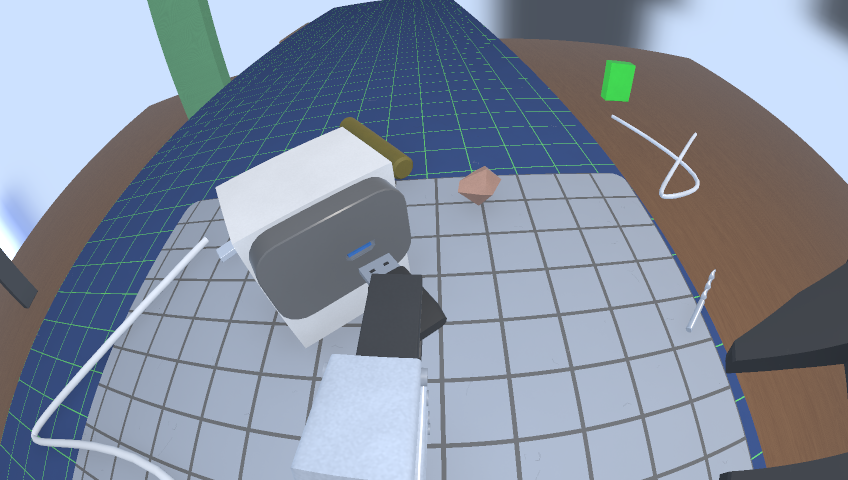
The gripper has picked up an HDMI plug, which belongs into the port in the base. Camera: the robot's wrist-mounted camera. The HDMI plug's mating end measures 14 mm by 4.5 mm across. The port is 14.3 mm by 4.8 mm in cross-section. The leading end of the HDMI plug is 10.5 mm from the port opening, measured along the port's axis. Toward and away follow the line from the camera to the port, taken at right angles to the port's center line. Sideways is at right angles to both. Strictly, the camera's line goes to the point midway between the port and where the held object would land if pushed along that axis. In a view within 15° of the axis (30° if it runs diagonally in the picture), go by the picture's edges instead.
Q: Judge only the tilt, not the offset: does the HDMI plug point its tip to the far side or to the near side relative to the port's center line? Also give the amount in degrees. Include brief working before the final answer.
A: If it were straight, the HDMI plug would be seen about 51° from end-on
It's seen about 55° from end-on
Its back end leans 55 - 51 = 4° to the far side, so its tip points to the near side
Answer: near side, 4 degrees
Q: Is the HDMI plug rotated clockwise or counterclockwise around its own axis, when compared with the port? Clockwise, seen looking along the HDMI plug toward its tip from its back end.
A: clockwise
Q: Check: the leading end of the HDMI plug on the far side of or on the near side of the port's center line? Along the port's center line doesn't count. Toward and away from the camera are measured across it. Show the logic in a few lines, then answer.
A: Tip at (374, 263), port at (360, 251)
Gap along the axis ≈ 10.5 mm
Pushed straight in, it lands at (361, 248)
Its miss has a component of 1.5 px to the near side
Scale that way ≈ 1.62 px/mm
Offset = 1.5 / 1.62 = 0.9 mm
Answer: near side
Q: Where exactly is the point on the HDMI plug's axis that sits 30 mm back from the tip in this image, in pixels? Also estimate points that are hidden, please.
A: (419, 317)
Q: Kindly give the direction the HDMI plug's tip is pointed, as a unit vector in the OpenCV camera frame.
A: [-0.61, -0.58, 0.54]
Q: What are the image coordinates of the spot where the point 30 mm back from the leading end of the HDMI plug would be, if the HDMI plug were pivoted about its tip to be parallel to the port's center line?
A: (418, 314)
